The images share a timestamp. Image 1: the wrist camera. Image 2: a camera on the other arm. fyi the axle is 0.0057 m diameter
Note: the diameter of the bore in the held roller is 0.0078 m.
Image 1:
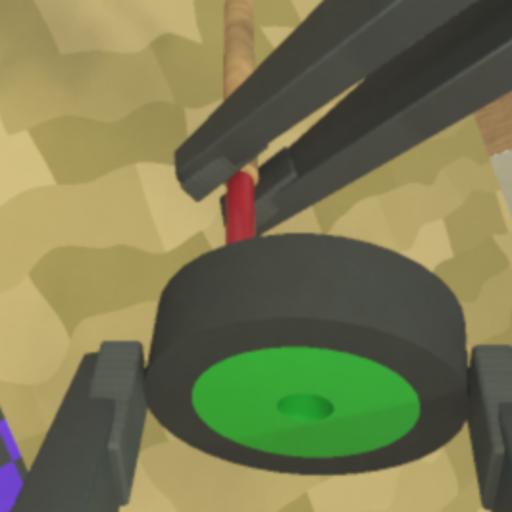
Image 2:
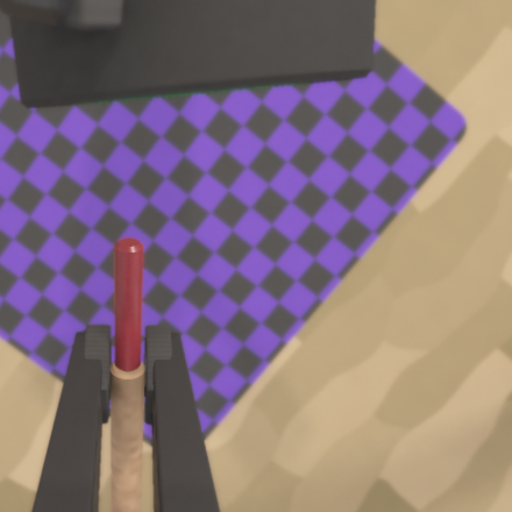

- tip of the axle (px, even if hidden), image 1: (240, 275)
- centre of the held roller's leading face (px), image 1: (310, 325)
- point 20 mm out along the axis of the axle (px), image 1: (241, 356)
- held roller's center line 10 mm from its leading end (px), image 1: (306, 385)
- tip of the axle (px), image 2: (128, 242)
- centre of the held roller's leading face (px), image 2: (189, 94)
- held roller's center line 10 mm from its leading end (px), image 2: (185, 11)
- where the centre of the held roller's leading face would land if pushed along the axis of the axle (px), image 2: (177, 295)
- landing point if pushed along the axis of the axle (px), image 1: (299, 194)

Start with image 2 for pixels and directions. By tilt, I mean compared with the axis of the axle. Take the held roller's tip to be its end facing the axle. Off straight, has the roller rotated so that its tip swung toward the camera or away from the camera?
Toward the camera

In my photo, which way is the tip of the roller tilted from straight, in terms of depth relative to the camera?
Toward the camera

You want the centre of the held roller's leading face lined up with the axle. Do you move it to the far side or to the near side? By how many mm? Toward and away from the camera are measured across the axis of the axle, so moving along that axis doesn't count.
19.3 mm to the far side

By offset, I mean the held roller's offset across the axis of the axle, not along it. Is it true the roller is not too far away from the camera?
Yes

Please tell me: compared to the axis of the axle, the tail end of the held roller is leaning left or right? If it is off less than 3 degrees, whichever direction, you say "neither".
left

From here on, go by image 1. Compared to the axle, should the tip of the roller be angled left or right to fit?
Left.

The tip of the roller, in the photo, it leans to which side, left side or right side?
right

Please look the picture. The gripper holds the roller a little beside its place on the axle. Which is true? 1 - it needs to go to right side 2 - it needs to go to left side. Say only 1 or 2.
2

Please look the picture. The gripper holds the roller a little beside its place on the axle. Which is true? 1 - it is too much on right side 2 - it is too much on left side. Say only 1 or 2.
1
